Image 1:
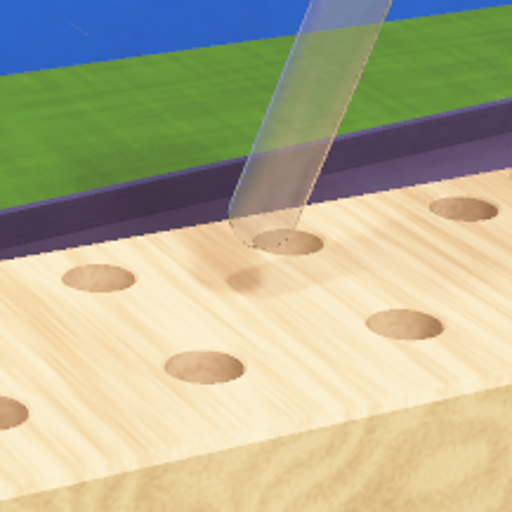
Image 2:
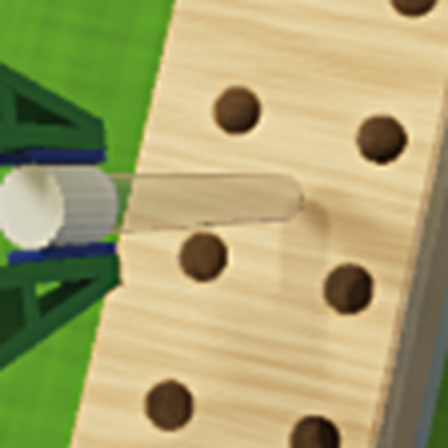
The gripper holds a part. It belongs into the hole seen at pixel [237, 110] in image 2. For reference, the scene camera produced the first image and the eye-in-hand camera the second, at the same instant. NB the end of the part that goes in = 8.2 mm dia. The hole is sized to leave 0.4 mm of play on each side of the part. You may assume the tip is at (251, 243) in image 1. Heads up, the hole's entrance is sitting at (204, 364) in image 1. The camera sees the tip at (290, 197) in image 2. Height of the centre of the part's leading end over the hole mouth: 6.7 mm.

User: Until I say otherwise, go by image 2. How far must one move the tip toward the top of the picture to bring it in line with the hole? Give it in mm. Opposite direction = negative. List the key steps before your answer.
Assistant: Tip at (290, 197), hole at (237, 110)
Gap along the axis ≈ 6.7 mm
Pushed straight in, it lands at (296, 202)
Its miss has a component of 93.4 px toward the bottom of the picture
Scale that way ≈ 5.59 px/mm
Offset = 93.4 / 5.59 = 16.7 mm
=> 16.7
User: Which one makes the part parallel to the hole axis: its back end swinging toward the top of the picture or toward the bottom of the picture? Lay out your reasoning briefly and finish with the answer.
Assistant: Tip at (290, 197)
50 mm back along its center line: (129, 203)
If it were straight, that would be at (226, 147)
The difference has a component of 50.0 px toward the bottom of the picture
At about 7.36 px/mm, that's 50.0 / 7.36 = 6.8 mm
Its back end leans asin(6.8 / 50) = 8° that way, so its tip points toward the top of the picture
=> Up
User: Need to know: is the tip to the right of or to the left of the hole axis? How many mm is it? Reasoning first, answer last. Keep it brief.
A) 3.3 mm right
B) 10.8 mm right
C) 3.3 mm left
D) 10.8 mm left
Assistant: Tip at (290, 197), hole at (237, 110)
Gap along the axis ≈ 6.7 mm
Pushed straight in, it lands at (296, 202)
Its miss has a component of 59.6 px to the right
Scale that way ≈ 5.52 px/mm
Offset = 59.6 / 5.52 = 10.8 mm
=> B
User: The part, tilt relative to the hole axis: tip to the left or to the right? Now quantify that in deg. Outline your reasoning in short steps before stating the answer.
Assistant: Tip at (290, 197)
50 mm back along its center line: (129, 203)
If it were straight, that would be at (226, 147)
The difference has a component of 101.3 px to the left
At about 7.16 px/mm, that's 101.3 / 7.16 = 14.1 mm
Its back end leans asin(14.1 / 50) = 16° that way, so its tip points to the right
=> Right, 16 deg
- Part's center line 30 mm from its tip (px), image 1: (344, 16)
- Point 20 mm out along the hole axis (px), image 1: (212, 196)
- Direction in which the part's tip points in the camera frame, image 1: [-0.30, 0.74, 0.61]
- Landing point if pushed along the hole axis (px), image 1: (248, 294)
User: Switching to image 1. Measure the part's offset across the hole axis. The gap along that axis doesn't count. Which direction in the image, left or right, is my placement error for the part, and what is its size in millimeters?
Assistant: Right, 4.7 mm
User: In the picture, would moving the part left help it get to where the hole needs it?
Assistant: Yes
